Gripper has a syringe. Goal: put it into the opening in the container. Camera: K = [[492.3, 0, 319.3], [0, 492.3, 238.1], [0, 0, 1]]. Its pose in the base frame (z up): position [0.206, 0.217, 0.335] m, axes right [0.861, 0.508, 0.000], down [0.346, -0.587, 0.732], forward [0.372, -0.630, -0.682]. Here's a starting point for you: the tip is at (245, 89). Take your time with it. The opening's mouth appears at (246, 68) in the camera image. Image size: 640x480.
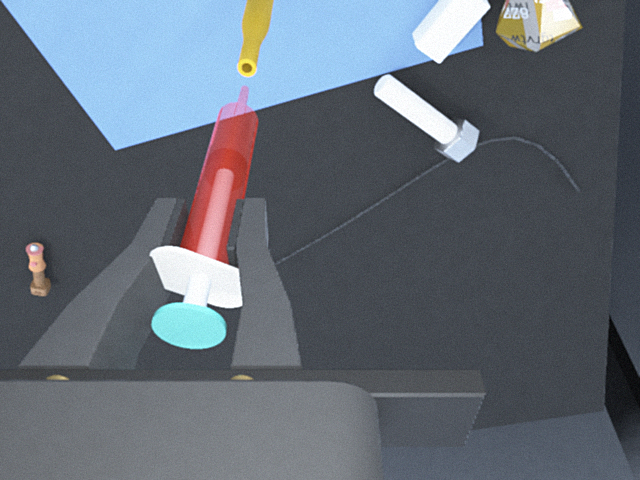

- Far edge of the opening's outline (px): (245, 73)
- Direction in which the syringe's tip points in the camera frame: [0.02, -0.73, 0.69]
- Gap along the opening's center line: 15.7 mm
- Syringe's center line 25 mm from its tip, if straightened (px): (238, 124)
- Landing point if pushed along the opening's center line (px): (249, 69)
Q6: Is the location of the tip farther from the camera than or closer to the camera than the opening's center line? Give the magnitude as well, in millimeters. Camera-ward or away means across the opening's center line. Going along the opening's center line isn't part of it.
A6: 0.5 mm farther
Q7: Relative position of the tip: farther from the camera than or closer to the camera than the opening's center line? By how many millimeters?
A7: 0.5 mm farther
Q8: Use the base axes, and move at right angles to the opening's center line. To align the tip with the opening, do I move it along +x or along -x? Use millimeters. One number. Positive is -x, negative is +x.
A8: +1.1
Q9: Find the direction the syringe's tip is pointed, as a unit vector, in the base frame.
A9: [0.02, 0.00, -1.00]
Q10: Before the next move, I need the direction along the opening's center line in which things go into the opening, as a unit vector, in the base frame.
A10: [0.00, 0.00, -1.00]
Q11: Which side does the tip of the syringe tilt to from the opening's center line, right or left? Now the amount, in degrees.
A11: 1° right
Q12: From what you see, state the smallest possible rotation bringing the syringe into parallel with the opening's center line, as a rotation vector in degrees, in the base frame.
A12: [0, 1, 0]
